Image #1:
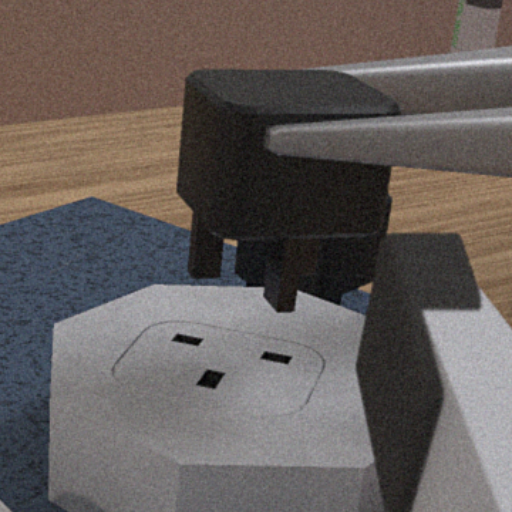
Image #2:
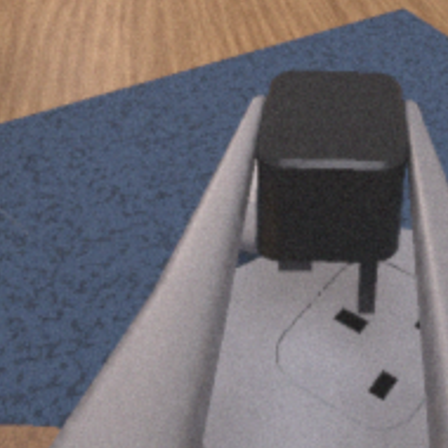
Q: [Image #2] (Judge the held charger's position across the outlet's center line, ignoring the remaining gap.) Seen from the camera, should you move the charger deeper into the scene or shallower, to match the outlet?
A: Deeper
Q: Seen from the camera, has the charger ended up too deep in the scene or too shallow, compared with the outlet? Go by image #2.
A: Too shallow
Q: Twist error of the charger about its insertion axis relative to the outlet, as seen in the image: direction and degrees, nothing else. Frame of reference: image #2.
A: counterclockwise 34.1°
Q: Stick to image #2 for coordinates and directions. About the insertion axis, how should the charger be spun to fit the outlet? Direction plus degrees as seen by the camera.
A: CW 34.1°
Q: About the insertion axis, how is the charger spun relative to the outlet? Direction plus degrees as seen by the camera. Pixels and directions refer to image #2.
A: CCW 34.1°
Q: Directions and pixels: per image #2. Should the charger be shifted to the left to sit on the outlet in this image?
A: No
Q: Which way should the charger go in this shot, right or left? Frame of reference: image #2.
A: It should go right.
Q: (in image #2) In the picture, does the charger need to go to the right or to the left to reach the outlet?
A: It needs to go to the right.
